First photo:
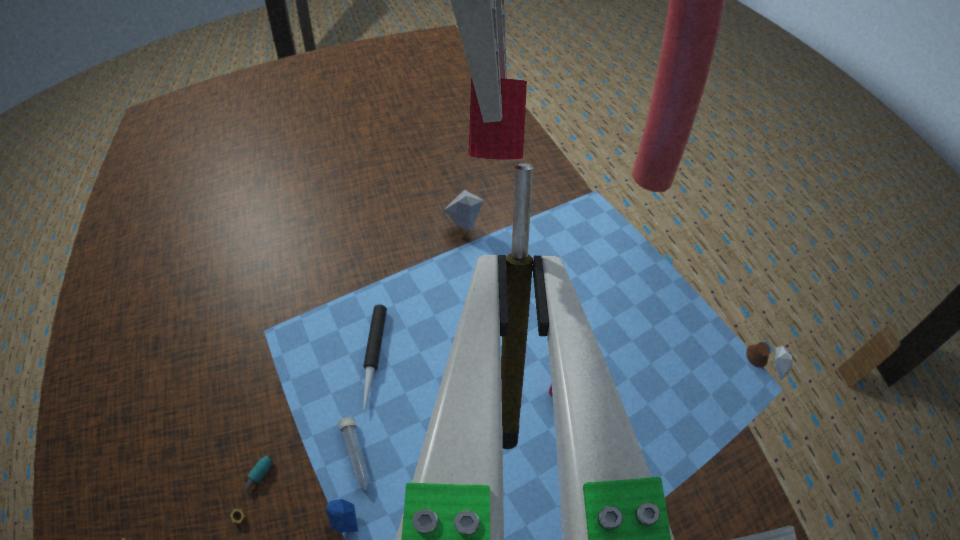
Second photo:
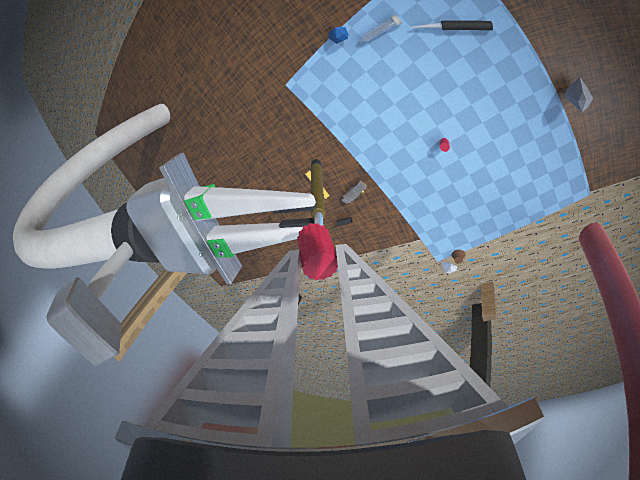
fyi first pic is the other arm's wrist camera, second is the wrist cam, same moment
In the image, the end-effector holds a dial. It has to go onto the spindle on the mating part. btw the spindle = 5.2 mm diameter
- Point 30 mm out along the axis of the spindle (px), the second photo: [321, 290]
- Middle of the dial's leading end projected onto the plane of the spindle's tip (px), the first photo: [495, 165]
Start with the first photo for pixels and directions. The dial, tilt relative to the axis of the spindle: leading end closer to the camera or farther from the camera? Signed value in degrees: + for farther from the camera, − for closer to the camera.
-8
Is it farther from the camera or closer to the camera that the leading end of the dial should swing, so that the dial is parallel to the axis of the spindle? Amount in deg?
8° farther
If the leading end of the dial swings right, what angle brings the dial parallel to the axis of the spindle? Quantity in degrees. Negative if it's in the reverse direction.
1
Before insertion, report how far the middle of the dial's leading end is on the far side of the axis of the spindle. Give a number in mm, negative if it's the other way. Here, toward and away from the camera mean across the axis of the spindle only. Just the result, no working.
-1.5
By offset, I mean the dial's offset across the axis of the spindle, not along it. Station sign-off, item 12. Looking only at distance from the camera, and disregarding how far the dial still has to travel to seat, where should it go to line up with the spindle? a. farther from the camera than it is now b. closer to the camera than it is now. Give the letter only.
a
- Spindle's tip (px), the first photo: [524, 164]
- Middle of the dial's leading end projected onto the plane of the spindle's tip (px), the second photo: [313, 233]
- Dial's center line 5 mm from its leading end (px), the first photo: [496, 138]
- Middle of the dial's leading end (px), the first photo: [495, 156]
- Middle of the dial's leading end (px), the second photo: [313, 236]
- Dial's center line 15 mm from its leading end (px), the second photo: [318, 256]
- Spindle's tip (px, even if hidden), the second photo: [319, 245]
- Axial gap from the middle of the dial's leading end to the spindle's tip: 2.7 mm
